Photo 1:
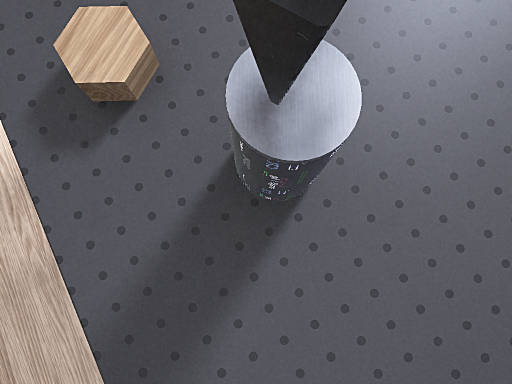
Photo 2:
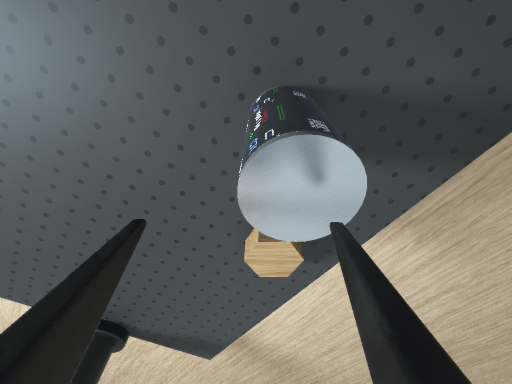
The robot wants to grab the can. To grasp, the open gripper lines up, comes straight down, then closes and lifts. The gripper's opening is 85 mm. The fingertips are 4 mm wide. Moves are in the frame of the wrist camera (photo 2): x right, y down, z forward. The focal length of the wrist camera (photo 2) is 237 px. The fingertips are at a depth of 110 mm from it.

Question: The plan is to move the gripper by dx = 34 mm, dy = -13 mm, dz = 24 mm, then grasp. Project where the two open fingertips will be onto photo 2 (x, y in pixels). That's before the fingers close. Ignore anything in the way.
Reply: [226, 192] and [377, 194]

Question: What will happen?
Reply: It's held firmly, and lifts cleanly.

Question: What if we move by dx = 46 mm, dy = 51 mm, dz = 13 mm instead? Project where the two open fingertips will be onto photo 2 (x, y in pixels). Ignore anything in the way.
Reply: [245, 316] and [410, 319]

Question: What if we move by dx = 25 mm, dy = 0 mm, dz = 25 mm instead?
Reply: [209, 216] and [360, 218]
